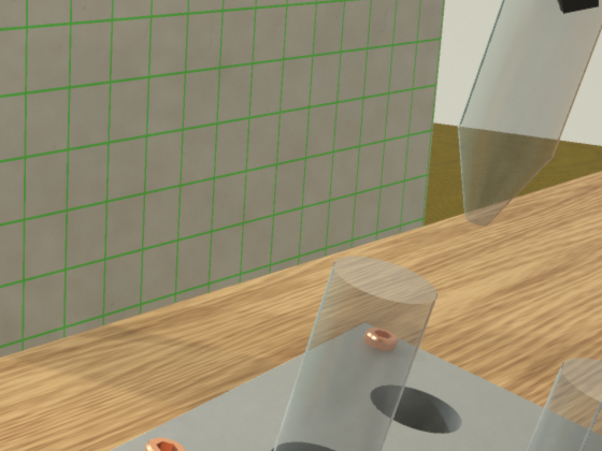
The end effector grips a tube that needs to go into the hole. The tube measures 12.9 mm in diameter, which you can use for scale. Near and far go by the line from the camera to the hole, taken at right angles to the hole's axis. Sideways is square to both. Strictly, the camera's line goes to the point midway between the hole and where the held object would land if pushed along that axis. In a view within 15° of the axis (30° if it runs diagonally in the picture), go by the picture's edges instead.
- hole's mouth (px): [415, 408]
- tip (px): [476, 220]
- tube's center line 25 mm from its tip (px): [540, 44]
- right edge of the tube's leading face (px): [488, 224]
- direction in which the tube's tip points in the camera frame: [-0.22, 0.88, 0.42]
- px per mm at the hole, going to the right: 7.1
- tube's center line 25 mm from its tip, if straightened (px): [540, 44]
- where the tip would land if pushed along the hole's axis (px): [408, 406]
